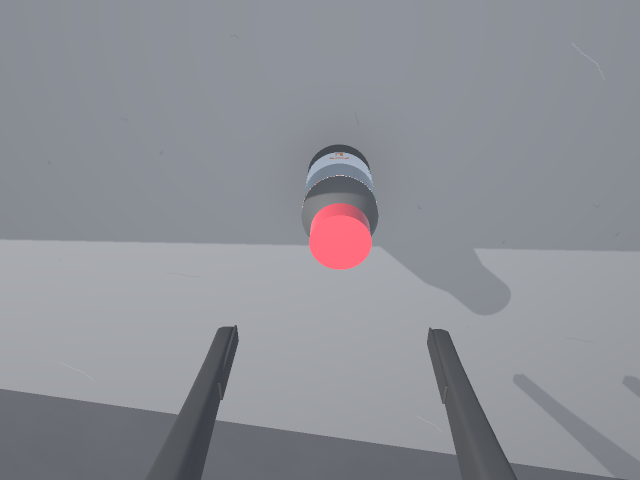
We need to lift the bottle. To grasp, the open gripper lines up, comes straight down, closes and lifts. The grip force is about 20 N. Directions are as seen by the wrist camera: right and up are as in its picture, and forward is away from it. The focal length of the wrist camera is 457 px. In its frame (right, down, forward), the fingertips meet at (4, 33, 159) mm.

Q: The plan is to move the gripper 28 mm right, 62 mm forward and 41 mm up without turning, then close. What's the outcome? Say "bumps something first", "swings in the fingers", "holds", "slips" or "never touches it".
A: bumps something first

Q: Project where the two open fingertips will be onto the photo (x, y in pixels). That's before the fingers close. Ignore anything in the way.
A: (318, 222) and (455, 223)

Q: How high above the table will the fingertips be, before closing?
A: 67 mm
